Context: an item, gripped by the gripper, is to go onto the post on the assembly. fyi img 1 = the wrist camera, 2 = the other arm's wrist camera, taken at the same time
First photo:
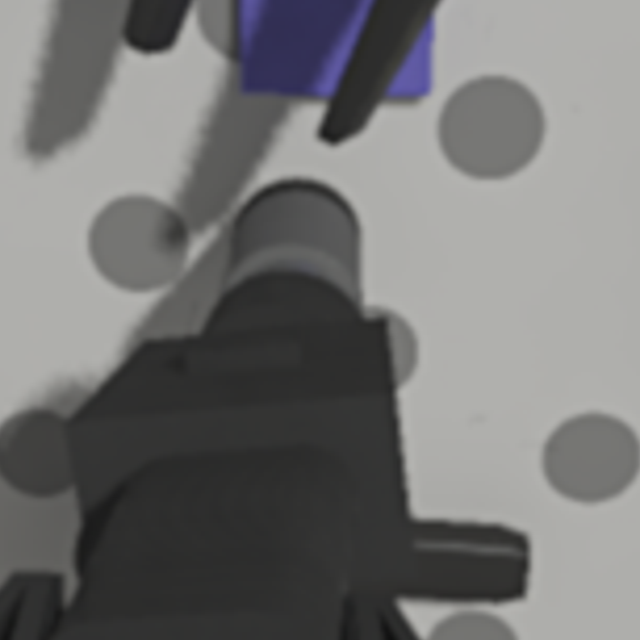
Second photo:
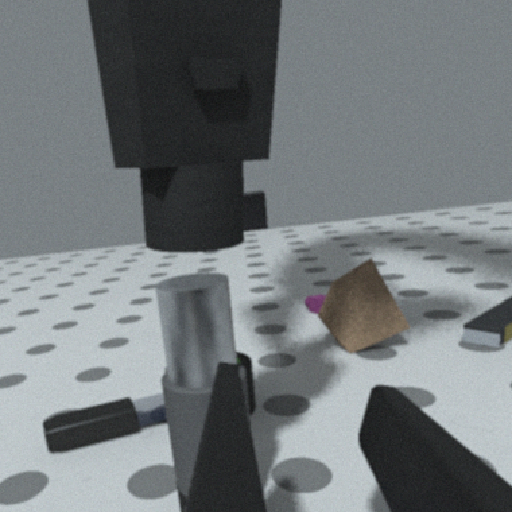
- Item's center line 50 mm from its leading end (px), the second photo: [185, 21]
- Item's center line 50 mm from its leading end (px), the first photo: [247, 480]
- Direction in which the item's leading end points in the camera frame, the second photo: [0.06, 0.94, 0.33]

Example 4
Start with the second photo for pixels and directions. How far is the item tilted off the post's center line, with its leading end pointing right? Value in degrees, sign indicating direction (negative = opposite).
-4.2

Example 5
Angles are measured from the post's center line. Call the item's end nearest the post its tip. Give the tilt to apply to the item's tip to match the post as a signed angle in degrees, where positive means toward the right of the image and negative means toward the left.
+4.2°
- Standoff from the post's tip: 12 mm

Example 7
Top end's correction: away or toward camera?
away

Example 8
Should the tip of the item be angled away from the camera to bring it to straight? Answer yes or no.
no
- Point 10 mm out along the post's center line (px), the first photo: [281, 400]
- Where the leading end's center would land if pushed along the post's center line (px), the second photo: [199, 287]
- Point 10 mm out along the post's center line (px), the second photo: [187, 245]
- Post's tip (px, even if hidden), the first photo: [283, 376]
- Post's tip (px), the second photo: [191, 281]
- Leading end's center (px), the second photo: [194, 242]

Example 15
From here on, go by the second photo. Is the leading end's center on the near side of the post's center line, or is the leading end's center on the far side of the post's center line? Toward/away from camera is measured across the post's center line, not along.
Near side

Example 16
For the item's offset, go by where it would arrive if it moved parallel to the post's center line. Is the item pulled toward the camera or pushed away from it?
pulled
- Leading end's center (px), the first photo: [286, 353]
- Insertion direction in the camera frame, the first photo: [0.07, -0.35, 0.93]
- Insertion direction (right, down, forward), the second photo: [0.13, 0.95, 0.29]
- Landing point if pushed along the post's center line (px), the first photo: [289, 326]
